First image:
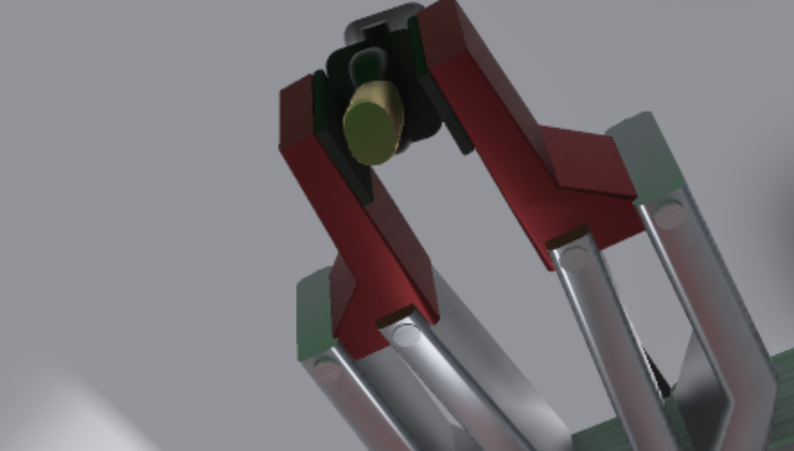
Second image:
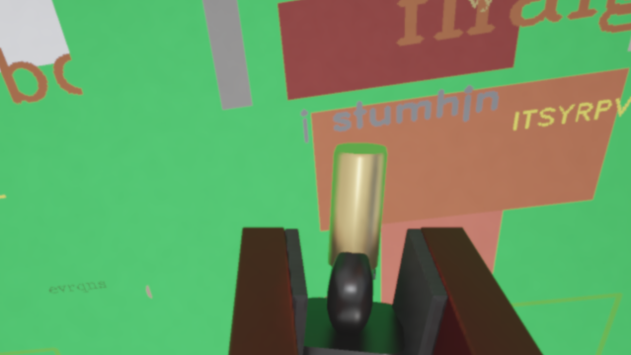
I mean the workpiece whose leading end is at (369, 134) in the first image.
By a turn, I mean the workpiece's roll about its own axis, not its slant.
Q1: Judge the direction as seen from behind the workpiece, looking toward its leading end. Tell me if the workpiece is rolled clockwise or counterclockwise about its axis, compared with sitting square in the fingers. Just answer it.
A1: counterclockwise
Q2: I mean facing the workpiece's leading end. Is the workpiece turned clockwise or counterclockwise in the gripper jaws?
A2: clockwise
